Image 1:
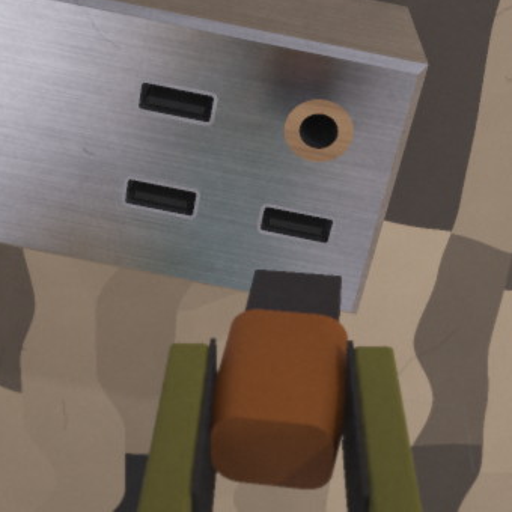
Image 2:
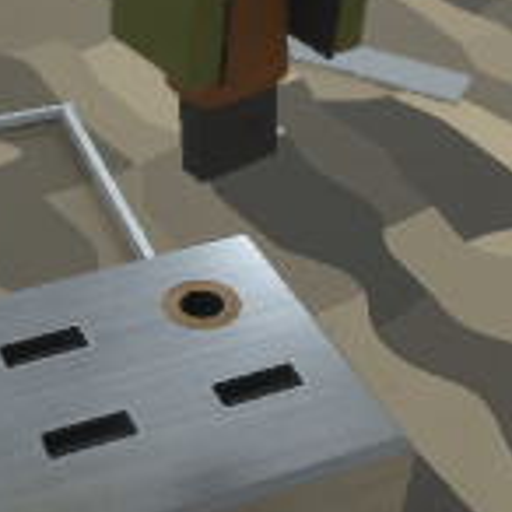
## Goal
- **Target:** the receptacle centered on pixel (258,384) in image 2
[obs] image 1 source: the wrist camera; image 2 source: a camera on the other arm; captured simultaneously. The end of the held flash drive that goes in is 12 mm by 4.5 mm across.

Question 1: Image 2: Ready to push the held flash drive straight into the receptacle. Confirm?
Not yet. Swing the held flash drive's back end 4° right, pivoting on its tip. Roll it 11° clockwise, as seen from its back end. Move the held flash drive 5 mm right and 8 mm closer to the camera. Then guide it straight in.

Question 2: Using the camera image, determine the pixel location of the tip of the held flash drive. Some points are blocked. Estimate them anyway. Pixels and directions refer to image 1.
(298, 285)

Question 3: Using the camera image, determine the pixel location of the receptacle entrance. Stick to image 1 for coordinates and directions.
(296, 224)

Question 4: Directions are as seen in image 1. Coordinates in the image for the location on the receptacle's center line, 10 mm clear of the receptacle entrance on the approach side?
(294, 257)

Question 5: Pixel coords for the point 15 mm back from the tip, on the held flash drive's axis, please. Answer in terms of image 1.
(286, 359)

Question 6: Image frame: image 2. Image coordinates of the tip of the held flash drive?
(230, 161)

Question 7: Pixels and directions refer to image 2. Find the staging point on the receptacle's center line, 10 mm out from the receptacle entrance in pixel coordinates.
(262, 330)

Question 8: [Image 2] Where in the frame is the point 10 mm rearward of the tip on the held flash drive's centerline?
(228, 94)

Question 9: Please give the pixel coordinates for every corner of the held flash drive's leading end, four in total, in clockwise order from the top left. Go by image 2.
(182, 170), (257, 139), (278, 153), (202, 185)

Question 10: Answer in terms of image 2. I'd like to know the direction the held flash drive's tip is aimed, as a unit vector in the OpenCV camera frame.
[0.06, 0.69, 0.72]

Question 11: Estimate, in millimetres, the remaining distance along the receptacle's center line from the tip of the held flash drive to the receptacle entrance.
31 mm

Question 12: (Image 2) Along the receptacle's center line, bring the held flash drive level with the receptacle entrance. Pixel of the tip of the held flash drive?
(222, 342)

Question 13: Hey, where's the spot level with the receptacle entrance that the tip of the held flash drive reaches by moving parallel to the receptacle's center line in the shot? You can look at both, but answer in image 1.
(303, 176)
